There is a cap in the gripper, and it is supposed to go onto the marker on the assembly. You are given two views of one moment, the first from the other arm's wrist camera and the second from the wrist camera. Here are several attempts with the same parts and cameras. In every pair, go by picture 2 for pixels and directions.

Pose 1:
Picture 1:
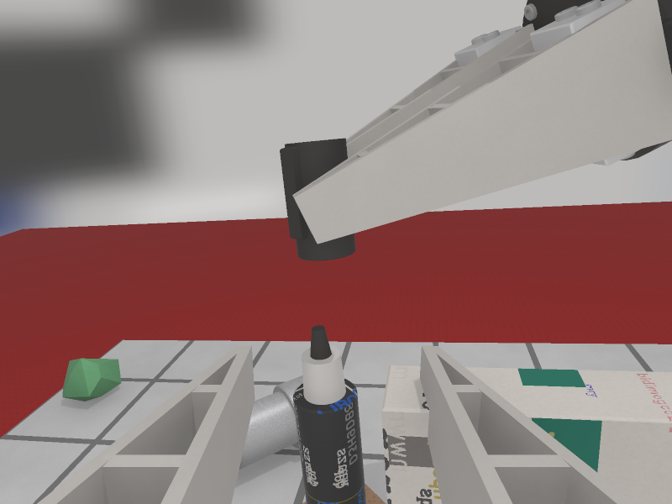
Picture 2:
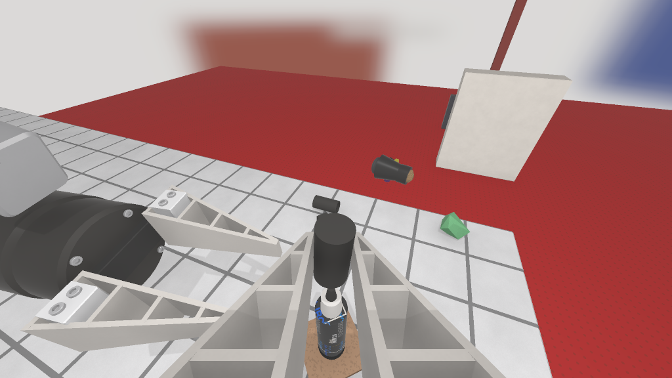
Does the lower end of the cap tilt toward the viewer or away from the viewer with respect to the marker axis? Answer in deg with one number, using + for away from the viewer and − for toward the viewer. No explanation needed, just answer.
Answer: 0
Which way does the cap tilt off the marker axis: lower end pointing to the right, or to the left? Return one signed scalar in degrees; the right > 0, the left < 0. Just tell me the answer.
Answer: -4
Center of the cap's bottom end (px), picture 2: (330, 272)
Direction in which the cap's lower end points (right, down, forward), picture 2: [-0.06, 0.79, 0.62]
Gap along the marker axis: 24.3 mm

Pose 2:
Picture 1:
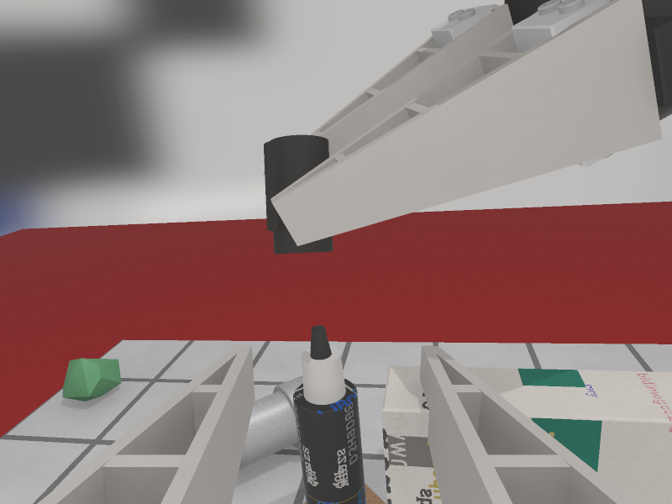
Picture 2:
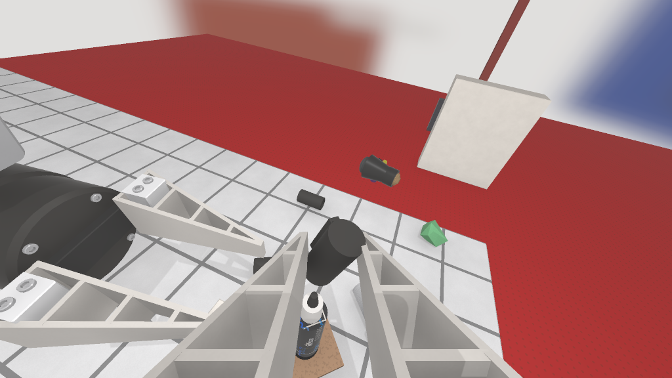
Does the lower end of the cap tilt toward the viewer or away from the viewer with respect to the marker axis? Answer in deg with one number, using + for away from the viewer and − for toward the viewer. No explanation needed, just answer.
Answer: 4
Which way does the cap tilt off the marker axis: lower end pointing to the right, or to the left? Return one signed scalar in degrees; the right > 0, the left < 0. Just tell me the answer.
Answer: -17
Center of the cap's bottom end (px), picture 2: (318, 268)
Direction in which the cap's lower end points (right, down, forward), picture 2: [-0.40, 0.63, 0.67]
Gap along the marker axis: 25.4 mm

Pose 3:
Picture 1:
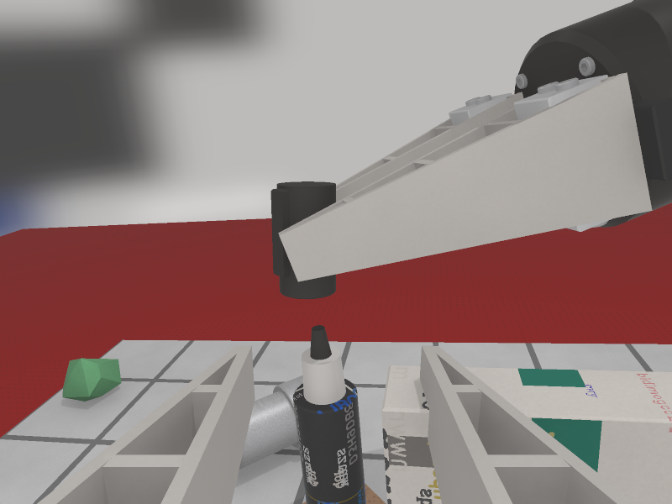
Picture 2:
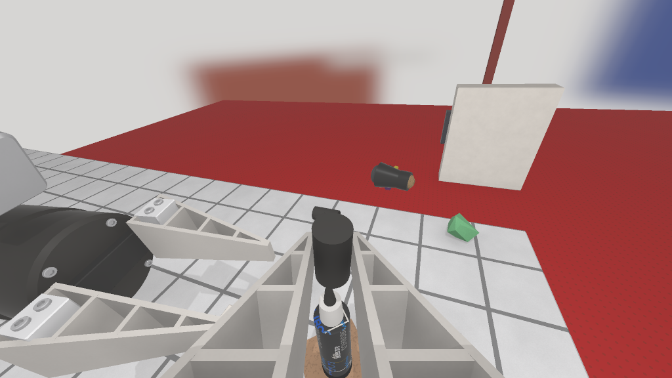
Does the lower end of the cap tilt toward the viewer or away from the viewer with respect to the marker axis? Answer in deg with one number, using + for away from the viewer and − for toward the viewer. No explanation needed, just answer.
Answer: 6
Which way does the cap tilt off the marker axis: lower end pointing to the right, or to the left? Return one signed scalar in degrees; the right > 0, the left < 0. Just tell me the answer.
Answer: -3
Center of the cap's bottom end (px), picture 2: (332, 272)
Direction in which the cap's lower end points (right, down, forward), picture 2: [0.00, 0.79, 0.62]
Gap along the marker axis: 12.0 mm

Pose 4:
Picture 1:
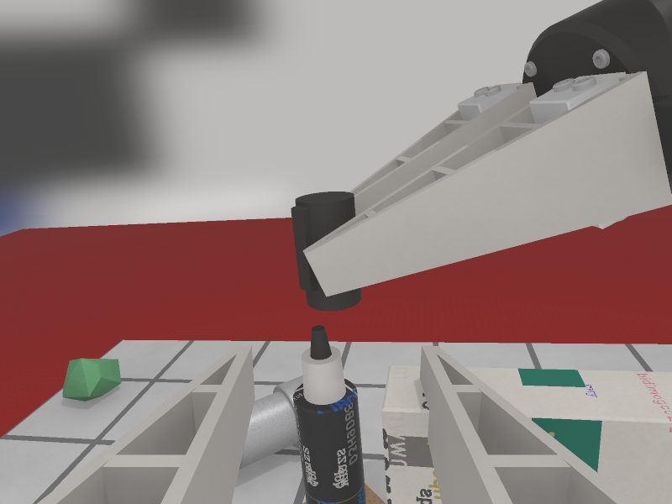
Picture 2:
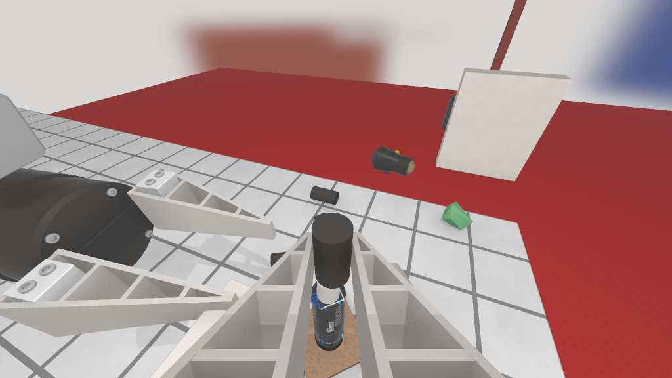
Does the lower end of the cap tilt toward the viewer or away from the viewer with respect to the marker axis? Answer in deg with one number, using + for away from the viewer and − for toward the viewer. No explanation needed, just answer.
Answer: 0
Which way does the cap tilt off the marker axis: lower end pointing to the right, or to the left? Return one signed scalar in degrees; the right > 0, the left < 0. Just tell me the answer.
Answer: 0
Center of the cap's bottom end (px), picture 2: (332, 272)
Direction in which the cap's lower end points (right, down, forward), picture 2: [0.00, 0.79, 0.61]
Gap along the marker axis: 7.6 mm

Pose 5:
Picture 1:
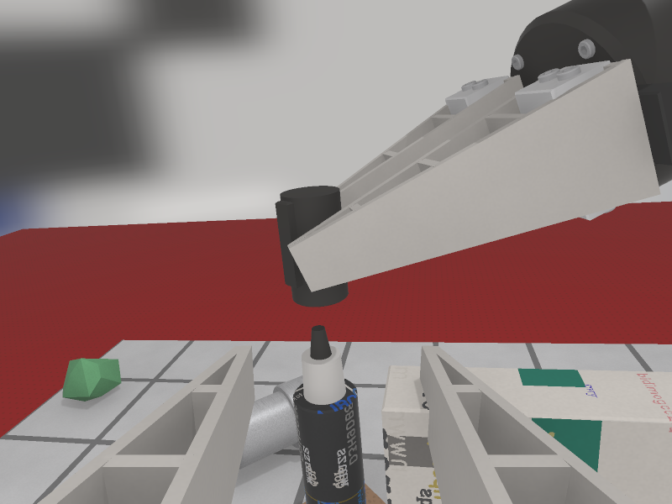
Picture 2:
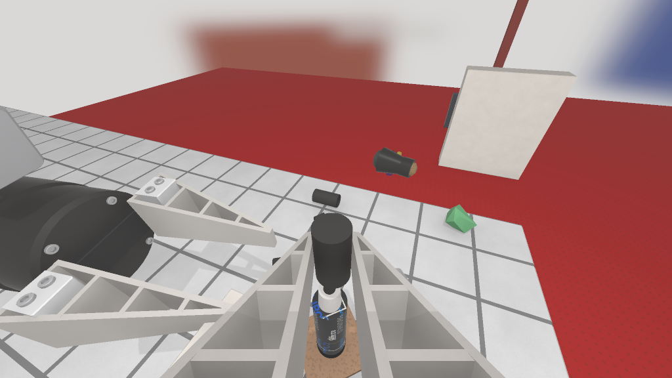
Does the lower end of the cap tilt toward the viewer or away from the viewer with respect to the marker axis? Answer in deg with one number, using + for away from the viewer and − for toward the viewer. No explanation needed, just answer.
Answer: 0
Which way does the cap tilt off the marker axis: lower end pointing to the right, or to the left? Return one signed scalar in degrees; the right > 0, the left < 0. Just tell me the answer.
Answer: 1
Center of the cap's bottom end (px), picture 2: (333, 272)
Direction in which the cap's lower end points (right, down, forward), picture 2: [0.02, 0.79, 0.61]
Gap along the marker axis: 9.9 mm
